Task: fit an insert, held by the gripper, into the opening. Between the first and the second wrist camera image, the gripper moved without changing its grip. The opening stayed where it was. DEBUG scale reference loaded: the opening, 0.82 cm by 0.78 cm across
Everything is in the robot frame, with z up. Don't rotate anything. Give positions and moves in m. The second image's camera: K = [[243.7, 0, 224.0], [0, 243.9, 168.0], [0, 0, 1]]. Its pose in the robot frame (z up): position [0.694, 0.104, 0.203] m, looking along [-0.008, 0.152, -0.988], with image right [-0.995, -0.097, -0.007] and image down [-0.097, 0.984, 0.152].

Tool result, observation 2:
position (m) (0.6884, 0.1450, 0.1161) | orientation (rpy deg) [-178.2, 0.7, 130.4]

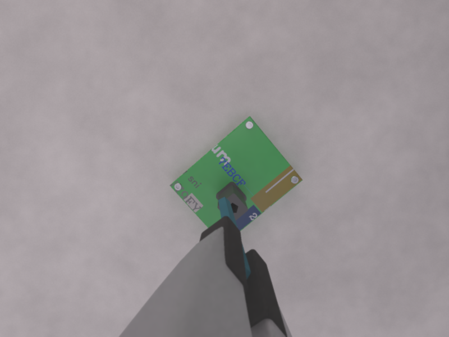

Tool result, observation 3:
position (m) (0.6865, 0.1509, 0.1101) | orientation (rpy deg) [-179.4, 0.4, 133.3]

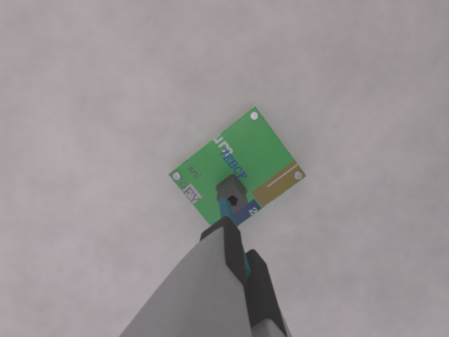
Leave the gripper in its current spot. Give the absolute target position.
(0.6865, 0.1509, 0.1101)
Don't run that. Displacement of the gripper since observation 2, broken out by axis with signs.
(-0.0019, 0.0059, -0.0060)
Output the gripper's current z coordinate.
0.1101 m
